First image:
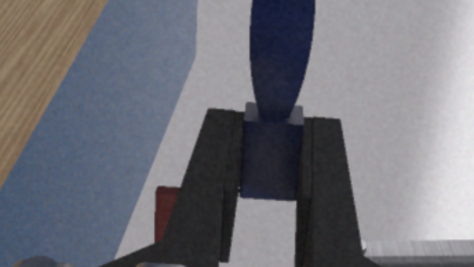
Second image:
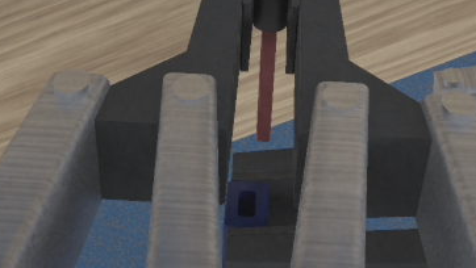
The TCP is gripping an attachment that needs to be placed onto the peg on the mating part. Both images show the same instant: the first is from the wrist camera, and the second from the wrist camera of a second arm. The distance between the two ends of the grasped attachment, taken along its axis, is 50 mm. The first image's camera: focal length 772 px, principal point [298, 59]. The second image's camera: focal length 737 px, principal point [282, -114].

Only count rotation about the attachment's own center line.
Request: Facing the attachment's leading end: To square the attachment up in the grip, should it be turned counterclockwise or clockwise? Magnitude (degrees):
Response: 2° counterclockwise

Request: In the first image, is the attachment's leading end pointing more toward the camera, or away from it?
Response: away

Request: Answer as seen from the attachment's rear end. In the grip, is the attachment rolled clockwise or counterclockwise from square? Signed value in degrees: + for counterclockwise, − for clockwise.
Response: 2
